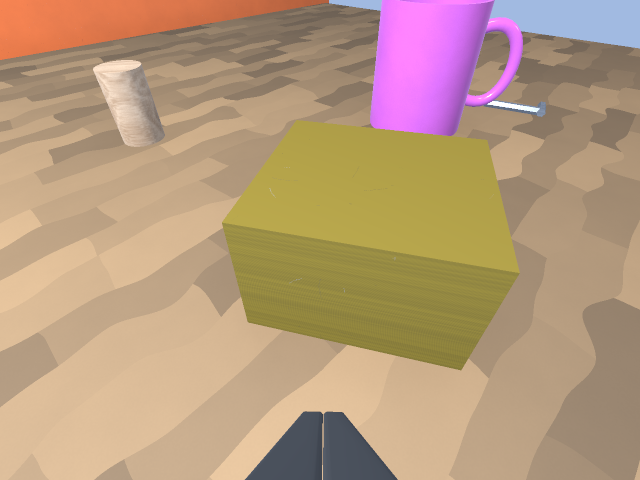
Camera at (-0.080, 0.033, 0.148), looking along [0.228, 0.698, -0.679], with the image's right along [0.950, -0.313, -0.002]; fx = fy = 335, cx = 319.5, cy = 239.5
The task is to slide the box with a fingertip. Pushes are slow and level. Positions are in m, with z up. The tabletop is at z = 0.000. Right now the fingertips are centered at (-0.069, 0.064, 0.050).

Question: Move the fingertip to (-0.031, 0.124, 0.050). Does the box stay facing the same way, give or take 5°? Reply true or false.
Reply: true
